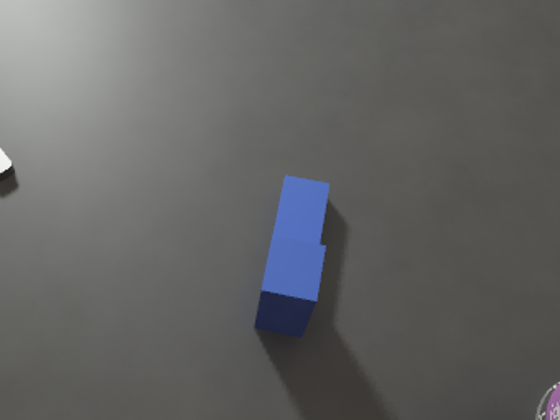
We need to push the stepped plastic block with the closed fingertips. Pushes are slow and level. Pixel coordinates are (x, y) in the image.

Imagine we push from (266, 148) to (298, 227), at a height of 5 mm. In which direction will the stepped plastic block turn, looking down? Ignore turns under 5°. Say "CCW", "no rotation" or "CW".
CW

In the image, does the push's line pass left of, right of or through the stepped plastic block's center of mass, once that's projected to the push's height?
Right of it

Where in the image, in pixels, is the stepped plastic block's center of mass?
(291, 267)

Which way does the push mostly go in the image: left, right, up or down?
down
